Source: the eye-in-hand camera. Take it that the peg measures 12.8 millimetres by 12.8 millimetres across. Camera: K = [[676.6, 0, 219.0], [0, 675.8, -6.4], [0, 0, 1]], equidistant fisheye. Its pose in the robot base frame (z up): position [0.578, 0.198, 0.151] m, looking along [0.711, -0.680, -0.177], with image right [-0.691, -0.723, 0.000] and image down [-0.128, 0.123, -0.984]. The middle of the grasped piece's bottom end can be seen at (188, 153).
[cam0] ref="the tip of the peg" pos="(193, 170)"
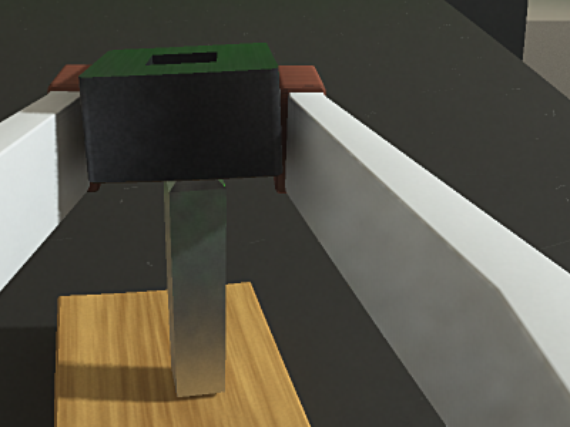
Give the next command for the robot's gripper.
Tilt the grasped piece's rear end 3 deg right and 7 deg towards the camera, pivoting on its lower end. Roll it 10 deg counterclockwise, as seen from its rear end. Shift the grasped piece 1.0 mm right and 10.7 mm away from the camera. Then slide it straight on.
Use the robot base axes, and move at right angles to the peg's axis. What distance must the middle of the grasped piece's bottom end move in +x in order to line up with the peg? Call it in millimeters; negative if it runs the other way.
7.4
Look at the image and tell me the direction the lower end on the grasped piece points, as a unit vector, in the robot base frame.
[-0.12, 0.05, -0.99]
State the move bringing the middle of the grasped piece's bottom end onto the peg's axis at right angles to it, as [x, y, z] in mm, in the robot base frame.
[7.4, -7.8, 0.0]
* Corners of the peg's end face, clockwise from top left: (172, 163), (209, 161), (215, 177), (176, 179)
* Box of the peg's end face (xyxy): [172, 161, 215, 179]
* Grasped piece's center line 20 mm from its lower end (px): (182, 59)
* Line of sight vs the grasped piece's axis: 73 deg
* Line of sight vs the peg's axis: 65 deg
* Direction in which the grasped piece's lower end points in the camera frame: [0.05, 1.00, 0.06]
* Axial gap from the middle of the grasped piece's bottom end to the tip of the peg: 9.0 mm
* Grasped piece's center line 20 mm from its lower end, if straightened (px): (187, 62)
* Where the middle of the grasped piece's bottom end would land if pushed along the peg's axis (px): (189, 191)
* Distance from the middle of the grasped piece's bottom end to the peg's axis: 10.7 mm
